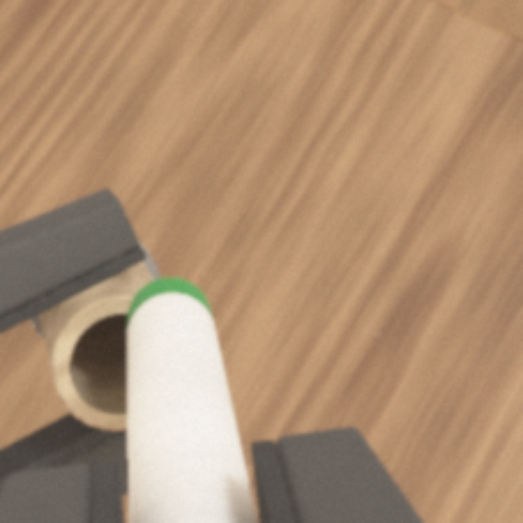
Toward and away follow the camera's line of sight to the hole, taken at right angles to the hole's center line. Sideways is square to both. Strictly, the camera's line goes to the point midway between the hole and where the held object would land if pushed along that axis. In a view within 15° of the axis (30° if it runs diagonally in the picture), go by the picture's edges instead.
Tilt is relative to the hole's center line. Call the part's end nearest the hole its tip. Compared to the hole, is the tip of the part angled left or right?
Right.
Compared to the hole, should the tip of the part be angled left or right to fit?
Left.
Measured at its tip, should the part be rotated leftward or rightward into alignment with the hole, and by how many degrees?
Leftward, 6°
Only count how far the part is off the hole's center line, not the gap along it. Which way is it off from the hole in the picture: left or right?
Right
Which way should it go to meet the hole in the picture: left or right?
Left
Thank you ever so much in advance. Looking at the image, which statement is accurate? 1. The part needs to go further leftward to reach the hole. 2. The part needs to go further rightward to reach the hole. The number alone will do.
1
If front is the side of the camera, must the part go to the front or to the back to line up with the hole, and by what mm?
To the back, 3.2 mm.
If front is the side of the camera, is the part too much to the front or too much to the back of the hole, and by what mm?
Too much to the front, 3.2 mm.
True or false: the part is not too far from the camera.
True
